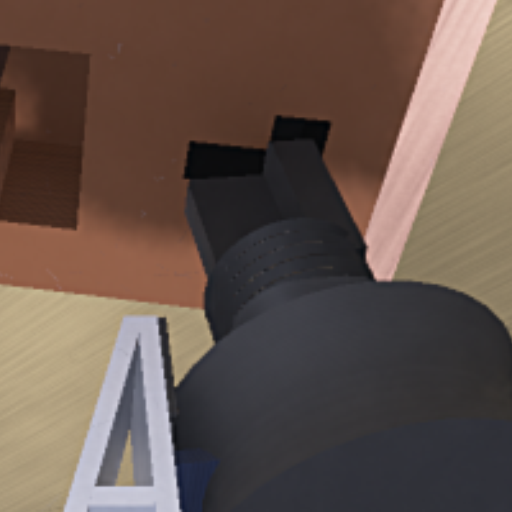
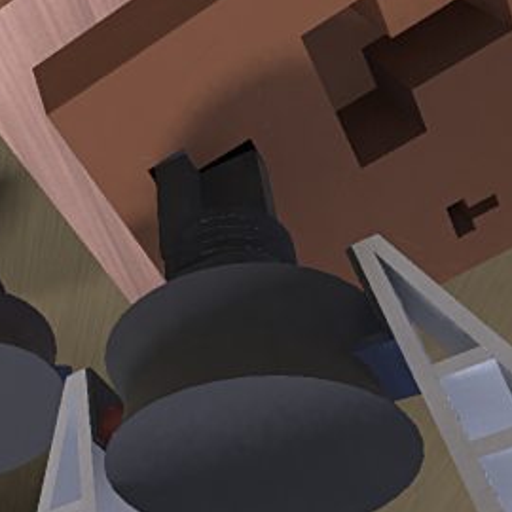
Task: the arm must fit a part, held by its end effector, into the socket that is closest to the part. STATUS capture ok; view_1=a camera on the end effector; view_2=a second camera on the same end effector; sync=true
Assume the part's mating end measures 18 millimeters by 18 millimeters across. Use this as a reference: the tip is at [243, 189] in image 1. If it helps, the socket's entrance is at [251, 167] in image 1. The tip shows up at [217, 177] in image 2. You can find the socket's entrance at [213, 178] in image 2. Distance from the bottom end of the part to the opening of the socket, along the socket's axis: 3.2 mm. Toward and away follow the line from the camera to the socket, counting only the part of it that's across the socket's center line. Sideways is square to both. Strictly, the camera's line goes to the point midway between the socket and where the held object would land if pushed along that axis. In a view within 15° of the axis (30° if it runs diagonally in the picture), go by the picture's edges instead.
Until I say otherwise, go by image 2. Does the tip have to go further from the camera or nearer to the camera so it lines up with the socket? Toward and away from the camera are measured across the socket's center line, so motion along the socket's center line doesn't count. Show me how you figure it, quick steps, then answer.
Image 2: tip at [217, 177], socket at [213, 178]
Image 1: tip at [243, 189], socket at [251, 167]
Let g be the gap along the axis, d the offset away from image 2's camera, and s the offset to the right in image 2
s ≈ 0.9 mm
In image 2 it looks 0.2 mm out along the axis: 0.57 g + 0.82 d = 0.2
In image 1 it looks 3.4 mm out along the axis: 0.62 g - 0.78 d - 0.13 s = 3.4
Solving: g = 3.2 mm, d = -2.0 mm
Final answer: further

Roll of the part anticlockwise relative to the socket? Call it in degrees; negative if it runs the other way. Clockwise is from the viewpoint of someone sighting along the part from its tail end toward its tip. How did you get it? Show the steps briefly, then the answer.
Across its tip, its midline runs from [178, 194] to [258, 158]
Matched to the socket, that would run from [177, 193] to [259, 159]
So it's rolled about 2° anticlockwise
Final answer: 2

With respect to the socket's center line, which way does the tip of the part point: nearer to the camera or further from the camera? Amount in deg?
3° nearer

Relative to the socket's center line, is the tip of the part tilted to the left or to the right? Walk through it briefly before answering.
Tip at [217, 177]
50 mm back along its center line: [245, 381]
If it were straight, that would be at [317, 339]
The difference has a component of 83.7 px to the left
At about 6.76 px/mm, that's 83.7 / 6.76 = 12.4 mm
Its tail end leans asin(12.4 / 50) = 14° that way, so its tip points to the right
Final answer: right
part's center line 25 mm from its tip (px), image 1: [288, 301]
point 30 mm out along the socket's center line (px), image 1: [250, 307]
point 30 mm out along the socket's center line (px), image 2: [263, 262]
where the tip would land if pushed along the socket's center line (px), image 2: [212, 169]
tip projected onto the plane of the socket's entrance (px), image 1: [243, 176]
